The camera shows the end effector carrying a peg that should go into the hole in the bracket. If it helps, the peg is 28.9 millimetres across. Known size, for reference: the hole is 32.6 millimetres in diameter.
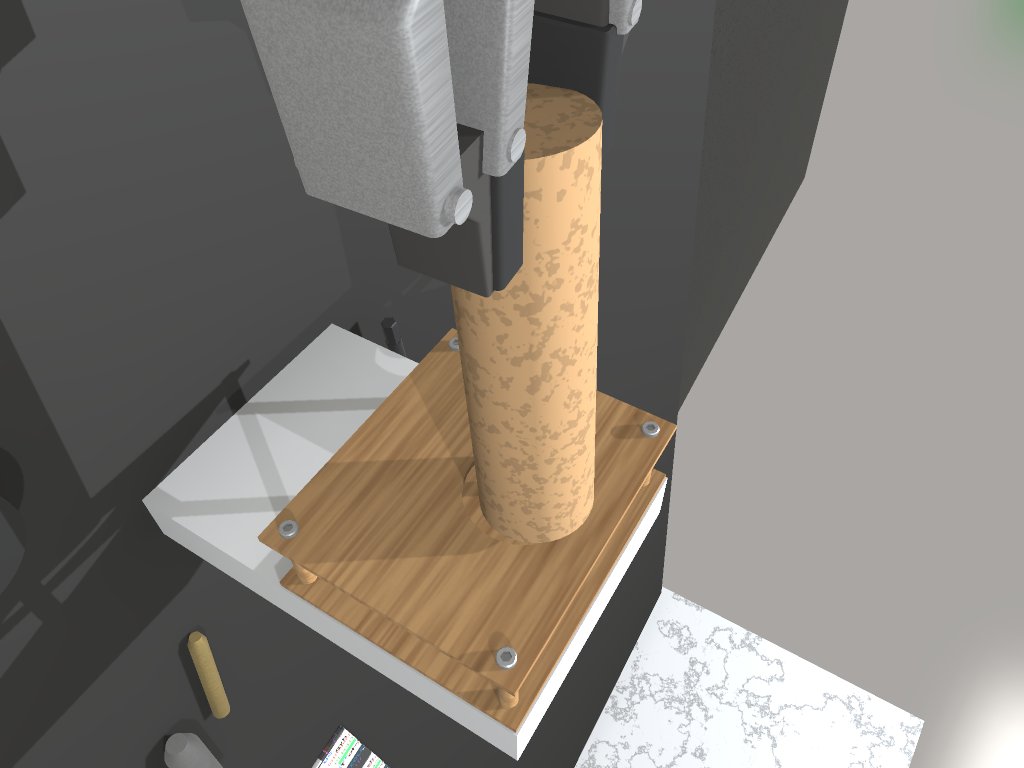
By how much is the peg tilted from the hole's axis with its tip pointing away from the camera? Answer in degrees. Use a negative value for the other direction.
-5
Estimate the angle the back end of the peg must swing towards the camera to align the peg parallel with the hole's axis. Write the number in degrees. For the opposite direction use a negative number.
+5
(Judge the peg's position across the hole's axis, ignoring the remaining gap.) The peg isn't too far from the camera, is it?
No, it isn't.
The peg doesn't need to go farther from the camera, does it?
Yes, it does.
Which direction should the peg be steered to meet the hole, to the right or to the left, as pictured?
It should be steered to the left.
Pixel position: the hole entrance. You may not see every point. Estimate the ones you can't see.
(524, 489)
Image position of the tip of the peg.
(536, 495)
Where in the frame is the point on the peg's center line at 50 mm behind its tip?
(528, 345)
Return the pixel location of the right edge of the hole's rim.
(588, 489)
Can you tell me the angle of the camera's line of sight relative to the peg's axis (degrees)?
39°
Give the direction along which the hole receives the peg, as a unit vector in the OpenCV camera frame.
[0.02, 0.66, 0.75]
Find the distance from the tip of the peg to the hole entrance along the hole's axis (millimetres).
1.6 mm
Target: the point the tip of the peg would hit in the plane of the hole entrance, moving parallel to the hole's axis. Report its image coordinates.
(536, 499)
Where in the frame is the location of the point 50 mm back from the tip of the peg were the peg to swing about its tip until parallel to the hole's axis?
(538, 360)
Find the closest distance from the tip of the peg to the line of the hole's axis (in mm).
4.2 mm
